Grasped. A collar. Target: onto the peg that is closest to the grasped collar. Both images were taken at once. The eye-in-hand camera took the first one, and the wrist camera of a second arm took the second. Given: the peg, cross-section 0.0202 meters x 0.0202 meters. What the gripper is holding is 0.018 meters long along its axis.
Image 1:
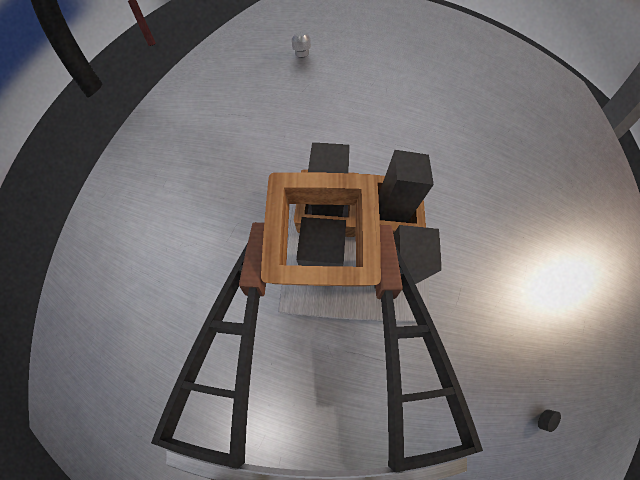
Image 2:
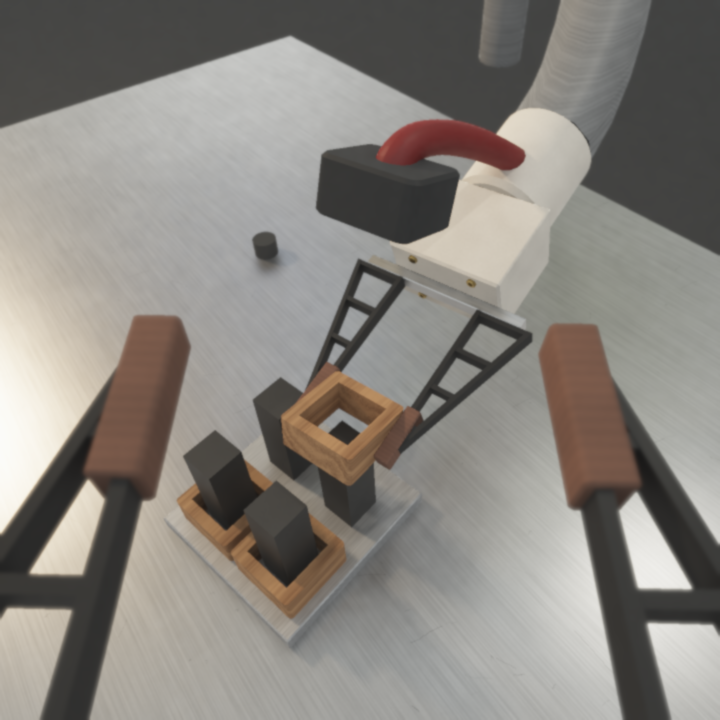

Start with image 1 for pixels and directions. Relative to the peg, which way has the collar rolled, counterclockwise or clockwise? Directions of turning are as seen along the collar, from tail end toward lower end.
counterclockwise
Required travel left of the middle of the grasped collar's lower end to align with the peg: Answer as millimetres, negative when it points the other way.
0
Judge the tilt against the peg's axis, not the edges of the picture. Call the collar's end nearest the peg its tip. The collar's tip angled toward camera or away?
away
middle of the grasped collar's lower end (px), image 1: (321, 236)
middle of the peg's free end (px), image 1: (321, 239)
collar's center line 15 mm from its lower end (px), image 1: (321, 227)
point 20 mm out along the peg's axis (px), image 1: (321, 220)
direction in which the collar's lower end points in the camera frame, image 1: [0.00, 0.21, 0.98]
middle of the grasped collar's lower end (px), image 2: (342, 438)
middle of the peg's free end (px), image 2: (343, 443)
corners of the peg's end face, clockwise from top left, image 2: (313, 446), (342, 420), (372, 441), (344, 469)
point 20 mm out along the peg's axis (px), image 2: (340, 419)
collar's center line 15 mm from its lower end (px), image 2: (342, 416)
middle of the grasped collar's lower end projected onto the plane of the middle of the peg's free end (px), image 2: (343, 443)
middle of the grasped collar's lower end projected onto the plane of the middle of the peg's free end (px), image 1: (321, 240)
